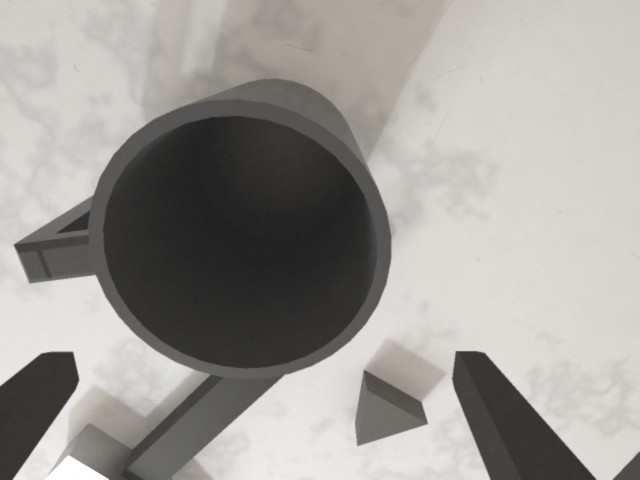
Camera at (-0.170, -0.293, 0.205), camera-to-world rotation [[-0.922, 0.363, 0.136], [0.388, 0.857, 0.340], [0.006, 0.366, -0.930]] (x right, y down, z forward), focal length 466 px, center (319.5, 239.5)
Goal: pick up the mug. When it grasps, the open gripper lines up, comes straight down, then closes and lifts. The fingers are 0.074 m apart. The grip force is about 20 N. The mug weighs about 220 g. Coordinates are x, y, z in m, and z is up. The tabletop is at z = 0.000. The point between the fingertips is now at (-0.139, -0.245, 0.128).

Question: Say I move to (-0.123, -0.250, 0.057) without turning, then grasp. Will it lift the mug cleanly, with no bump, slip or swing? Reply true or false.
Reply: false
